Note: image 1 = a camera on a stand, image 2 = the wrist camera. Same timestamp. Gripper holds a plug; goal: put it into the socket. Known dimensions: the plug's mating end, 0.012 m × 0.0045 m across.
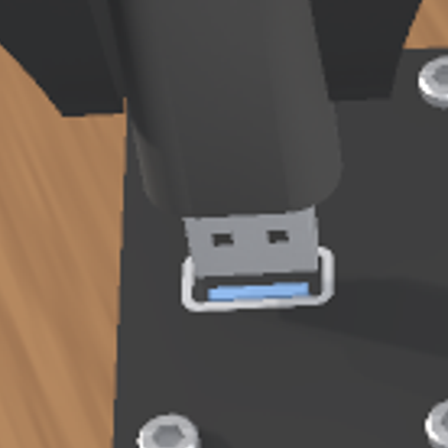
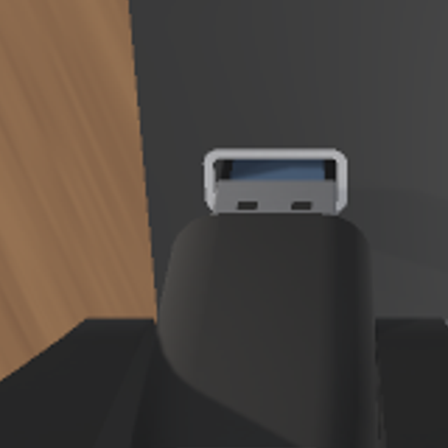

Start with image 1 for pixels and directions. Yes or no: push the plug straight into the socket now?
Yes. It's lined up and straight, so guide it straight in.
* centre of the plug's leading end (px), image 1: (256, 257)
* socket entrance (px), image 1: (257, 278)
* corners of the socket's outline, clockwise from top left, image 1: (193, 261), (323, 254), (323, 296), (191, 303)
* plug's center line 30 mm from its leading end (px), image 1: (221, 47)
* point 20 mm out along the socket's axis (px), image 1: (235, 144)
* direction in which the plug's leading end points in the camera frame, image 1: [0.07, 0.60, 0.80]
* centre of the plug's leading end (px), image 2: (277, 199)
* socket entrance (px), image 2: (275, 181)
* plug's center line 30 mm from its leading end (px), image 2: (262, 367)
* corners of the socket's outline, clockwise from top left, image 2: (212, 158), (337, 158), (337, 204), (215, 204)
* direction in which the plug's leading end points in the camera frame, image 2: [0.00, -0.56, 0.83]
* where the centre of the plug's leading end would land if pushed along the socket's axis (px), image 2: (278, 183)
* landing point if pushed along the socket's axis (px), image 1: (260, 280)
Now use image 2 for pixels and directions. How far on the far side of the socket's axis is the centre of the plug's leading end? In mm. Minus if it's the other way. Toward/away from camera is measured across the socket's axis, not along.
0
